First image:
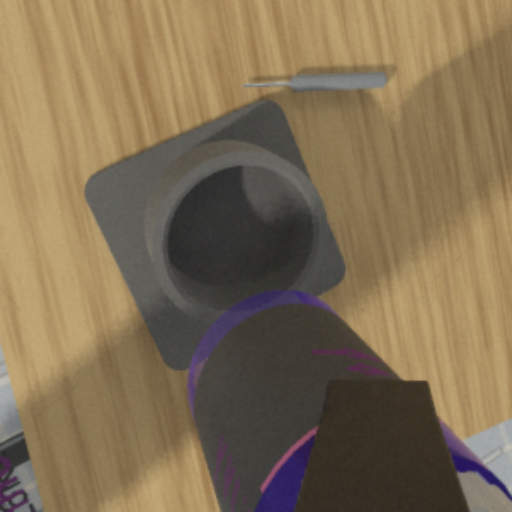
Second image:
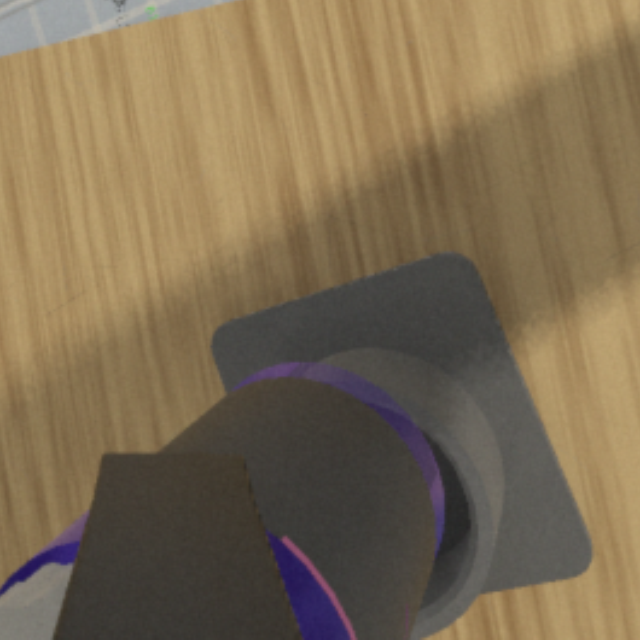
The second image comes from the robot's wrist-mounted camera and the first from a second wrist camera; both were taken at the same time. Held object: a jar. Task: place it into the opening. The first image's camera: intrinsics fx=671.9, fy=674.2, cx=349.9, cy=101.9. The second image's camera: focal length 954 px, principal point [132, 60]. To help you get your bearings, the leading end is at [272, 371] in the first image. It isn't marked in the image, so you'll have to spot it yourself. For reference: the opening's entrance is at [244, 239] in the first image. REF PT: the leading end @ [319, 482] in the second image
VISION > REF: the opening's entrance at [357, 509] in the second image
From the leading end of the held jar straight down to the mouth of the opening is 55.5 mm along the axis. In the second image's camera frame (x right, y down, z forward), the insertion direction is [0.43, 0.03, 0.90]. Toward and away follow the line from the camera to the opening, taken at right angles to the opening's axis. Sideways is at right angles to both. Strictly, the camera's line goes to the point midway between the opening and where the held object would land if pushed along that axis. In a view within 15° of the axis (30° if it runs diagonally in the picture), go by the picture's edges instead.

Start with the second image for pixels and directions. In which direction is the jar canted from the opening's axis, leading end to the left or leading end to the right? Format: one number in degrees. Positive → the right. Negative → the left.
0

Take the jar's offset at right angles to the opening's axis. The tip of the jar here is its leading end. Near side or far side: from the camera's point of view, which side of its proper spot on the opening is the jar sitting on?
Near side
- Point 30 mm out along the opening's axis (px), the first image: [262, 261]
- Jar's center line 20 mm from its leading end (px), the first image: [290, 401]
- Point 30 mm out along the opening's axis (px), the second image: [331, 557]
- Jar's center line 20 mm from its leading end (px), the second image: [295, 518]
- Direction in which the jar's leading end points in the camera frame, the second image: [0.43, 0.03, 0.90]
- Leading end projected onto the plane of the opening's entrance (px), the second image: [370, 408]
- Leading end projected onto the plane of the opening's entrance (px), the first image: [236, 310]
